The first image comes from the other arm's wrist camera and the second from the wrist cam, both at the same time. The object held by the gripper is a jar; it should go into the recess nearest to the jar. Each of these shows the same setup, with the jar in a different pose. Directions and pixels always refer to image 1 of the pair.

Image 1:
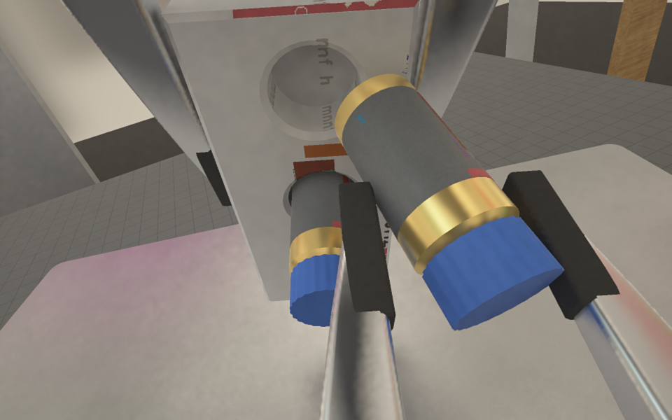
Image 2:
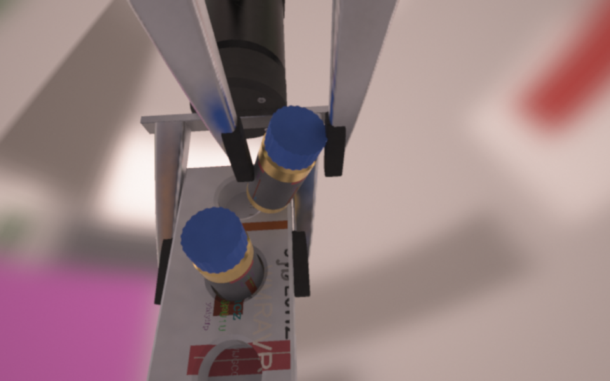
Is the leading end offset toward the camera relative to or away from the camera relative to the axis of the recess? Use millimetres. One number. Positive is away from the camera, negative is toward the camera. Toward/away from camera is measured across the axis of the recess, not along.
4.1
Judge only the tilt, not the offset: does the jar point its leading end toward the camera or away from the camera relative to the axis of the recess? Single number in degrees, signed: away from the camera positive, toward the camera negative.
-9
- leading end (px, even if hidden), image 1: (372, 109)
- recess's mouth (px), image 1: (314, 96)
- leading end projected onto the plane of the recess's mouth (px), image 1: (370, 100)
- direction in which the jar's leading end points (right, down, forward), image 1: [-0.37, -0.76, 0.53]

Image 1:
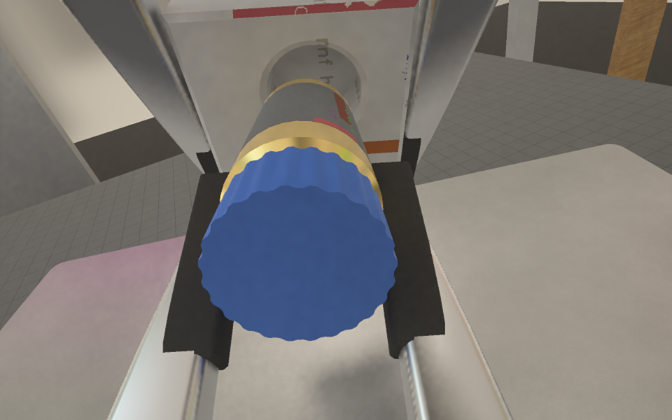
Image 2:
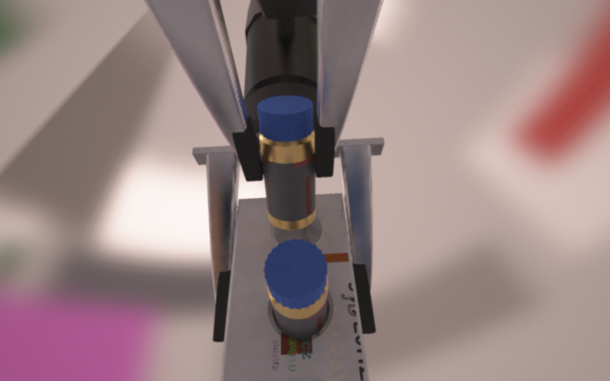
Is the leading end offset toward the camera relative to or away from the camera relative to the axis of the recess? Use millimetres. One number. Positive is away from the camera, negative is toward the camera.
1.6
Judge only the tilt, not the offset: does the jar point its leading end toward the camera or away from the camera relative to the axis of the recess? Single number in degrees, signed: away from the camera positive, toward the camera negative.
18
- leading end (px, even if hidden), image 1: (307, 125)
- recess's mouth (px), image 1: (314, 96)
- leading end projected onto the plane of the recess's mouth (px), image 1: (307, 101)
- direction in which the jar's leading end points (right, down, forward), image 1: [-0.06, -0.49, 0.87]
